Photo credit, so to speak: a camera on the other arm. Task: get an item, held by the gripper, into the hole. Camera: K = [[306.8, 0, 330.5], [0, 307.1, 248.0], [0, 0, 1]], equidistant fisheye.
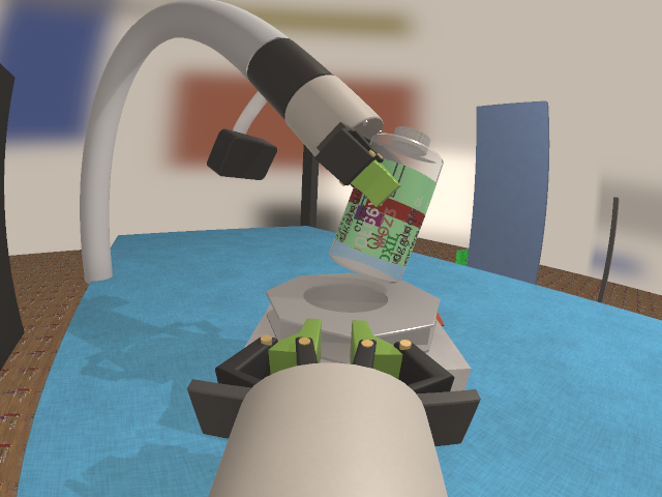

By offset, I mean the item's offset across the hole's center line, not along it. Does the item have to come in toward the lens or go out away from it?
in
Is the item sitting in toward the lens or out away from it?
out
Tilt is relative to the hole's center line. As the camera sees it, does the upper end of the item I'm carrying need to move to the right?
No
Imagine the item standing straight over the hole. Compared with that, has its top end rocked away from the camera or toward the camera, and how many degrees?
Away from the camera, 4.6 degrees.
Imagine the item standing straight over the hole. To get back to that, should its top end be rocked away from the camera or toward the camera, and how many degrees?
Toward the camera, 4.6 degrees.
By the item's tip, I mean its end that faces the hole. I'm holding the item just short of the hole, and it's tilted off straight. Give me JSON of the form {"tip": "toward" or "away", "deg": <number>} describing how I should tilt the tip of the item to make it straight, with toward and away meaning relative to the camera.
{"tip": "away", "deg": 4.6}
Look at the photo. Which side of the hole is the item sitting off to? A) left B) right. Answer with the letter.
B
